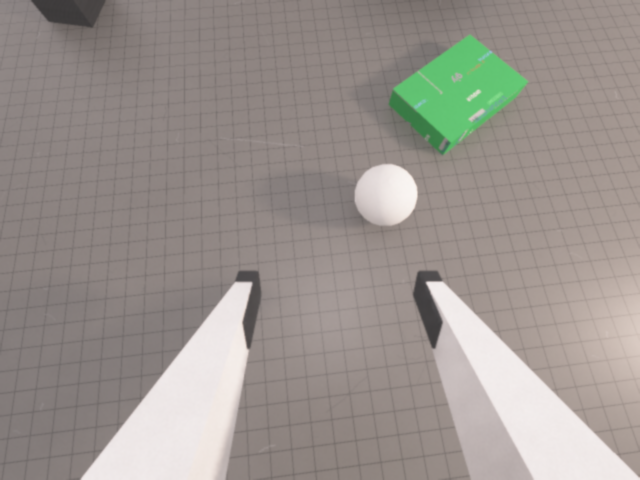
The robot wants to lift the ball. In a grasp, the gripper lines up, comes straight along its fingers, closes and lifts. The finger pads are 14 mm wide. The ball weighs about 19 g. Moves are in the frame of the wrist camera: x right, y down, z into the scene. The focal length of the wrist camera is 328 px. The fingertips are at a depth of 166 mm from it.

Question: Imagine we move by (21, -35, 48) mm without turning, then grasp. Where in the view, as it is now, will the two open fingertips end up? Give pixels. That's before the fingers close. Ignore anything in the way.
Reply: (306, 220) and (425, 220)

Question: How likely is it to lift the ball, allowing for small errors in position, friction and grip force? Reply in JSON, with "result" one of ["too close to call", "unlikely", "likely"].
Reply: {"result": "unlikely"}

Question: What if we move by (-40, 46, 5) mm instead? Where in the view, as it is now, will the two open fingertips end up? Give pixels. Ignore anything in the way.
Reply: (184, 370) and (334, 369)
